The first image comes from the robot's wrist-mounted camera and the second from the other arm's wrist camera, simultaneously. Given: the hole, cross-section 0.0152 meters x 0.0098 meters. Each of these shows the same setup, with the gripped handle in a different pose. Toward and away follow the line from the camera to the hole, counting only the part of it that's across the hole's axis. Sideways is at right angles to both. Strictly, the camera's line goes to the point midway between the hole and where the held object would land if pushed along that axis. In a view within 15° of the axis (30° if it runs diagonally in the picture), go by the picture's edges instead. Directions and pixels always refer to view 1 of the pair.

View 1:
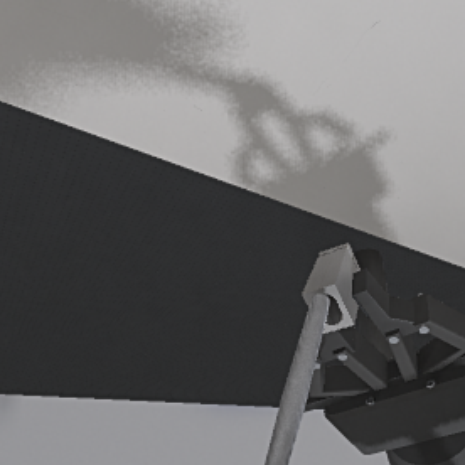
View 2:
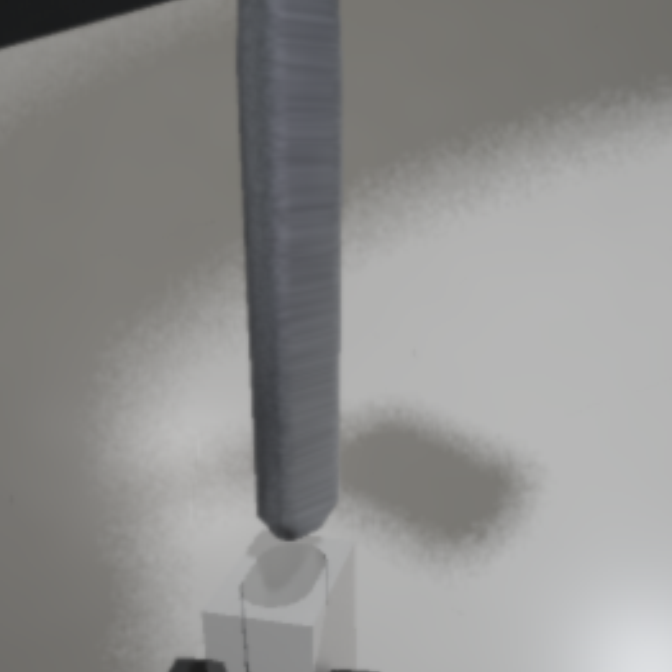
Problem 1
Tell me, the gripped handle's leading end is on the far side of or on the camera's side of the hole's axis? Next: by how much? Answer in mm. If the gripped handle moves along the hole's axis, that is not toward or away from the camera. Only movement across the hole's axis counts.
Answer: 4.6 mm to the camera's side
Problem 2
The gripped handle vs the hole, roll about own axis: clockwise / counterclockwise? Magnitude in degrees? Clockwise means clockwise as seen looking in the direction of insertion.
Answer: 34° clockwise
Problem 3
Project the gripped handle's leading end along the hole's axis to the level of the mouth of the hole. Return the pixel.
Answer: (322, 297)

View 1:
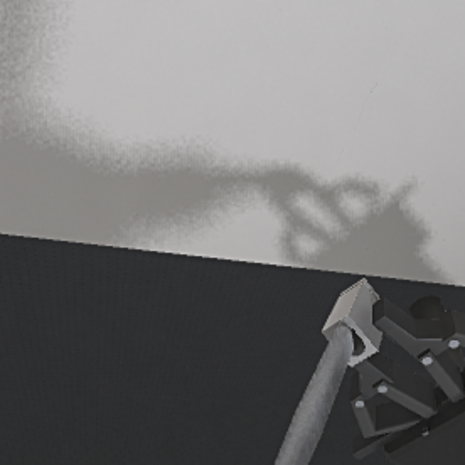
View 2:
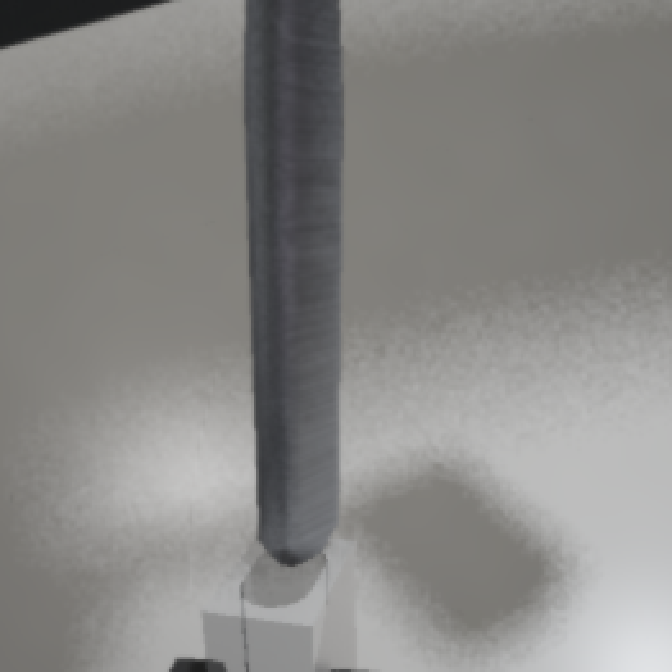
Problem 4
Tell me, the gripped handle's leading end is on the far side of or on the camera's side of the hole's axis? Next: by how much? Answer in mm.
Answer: 2.7 mm to the camera's side
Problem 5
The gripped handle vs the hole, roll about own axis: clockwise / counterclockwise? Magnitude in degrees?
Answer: 27° clockwise
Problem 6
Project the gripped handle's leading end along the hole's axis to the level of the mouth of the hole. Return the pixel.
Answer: (346, 334)

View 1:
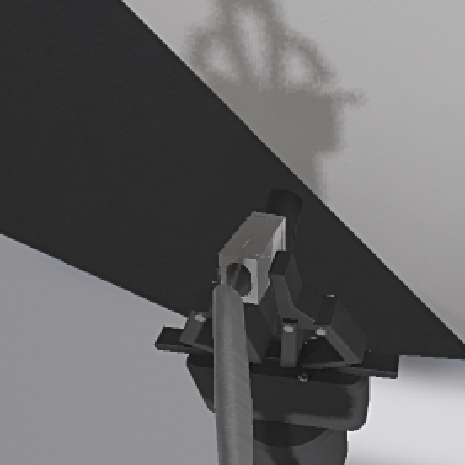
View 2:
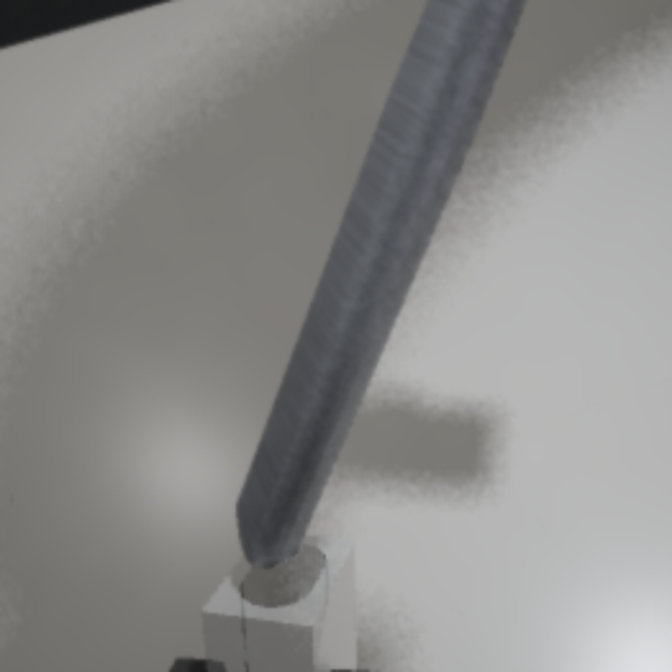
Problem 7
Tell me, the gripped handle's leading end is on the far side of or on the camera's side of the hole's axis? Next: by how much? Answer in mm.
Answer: 3.4 mm to the far side
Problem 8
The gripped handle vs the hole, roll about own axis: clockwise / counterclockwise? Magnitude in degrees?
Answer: 38° counterclockwise
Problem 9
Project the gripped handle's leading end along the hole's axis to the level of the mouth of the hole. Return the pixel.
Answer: (232, 284)

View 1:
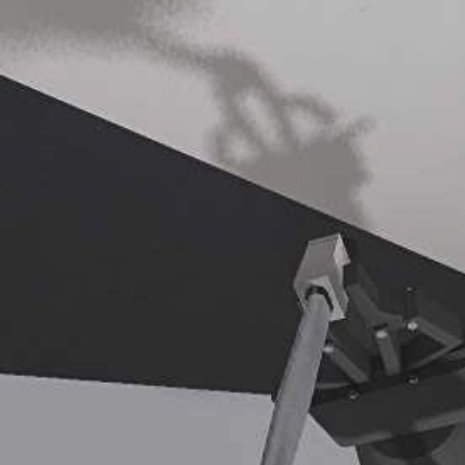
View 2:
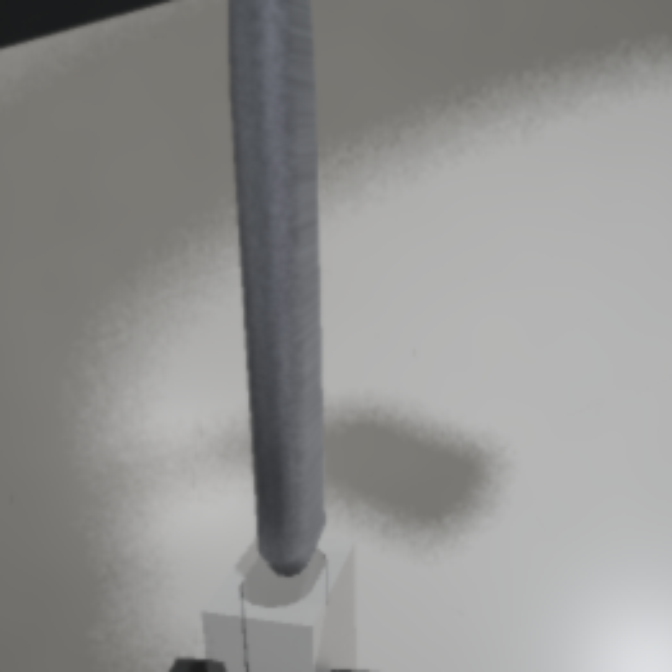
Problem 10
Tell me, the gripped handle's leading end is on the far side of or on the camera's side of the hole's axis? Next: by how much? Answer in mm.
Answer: 1.1 mm to the camera's side
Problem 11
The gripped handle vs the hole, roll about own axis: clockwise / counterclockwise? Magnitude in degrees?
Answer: 0°
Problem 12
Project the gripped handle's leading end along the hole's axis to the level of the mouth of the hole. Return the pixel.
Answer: (321, 299)
